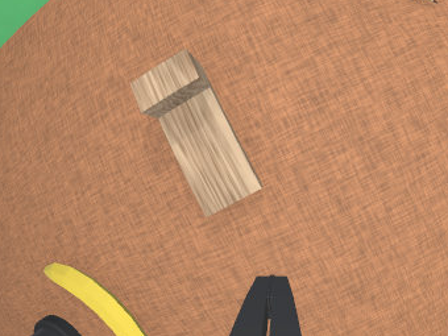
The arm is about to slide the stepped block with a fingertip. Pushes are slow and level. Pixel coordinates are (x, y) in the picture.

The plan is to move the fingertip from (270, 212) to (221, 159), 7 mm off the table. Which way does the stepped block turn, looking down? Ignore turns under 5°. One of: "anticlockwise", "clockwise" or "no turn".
no turn
